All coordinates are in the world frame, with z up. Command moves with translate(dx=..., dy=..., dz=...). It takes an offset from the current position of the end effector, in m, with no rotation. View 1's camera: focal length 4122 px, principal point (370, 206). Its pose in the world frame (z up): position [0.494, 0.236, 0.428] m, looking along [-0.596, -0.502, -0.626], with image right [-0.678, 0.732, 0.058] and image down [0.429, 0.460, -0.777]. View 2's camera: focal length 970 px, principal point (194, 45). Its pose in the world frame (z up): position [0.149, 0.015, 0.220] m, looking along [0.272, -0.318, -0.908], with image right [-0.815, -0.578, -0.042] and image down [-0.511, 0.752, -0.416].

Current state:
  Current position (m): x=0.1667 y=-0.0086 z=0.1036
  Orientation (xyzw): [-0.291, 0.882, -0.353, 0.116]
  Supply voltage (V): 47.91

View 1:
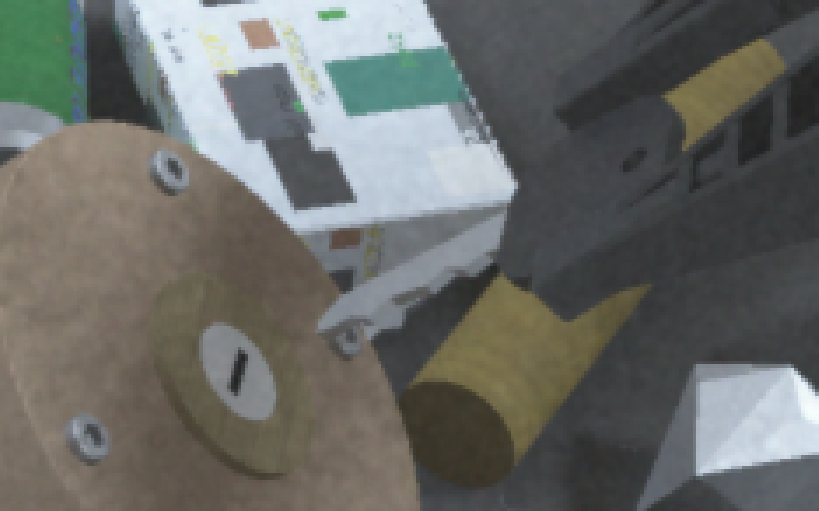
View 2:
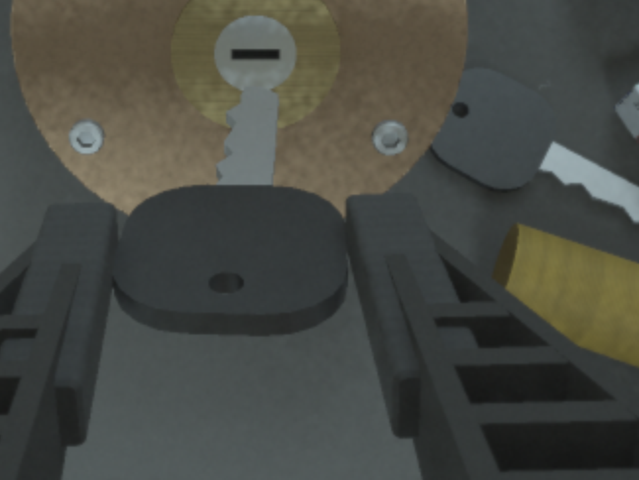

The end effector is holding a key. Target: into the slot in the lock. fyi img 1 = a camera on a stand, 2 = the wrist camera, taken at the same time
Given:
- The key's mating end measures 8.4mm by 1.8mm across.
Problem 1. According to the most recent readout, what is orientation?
[-0.291, 0.882, -0.353, 0.116]
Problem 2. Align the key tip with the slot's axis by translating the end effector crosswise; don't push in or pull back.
translate(dx=-0.0001, dy=-0.0009, dz=0.0007)
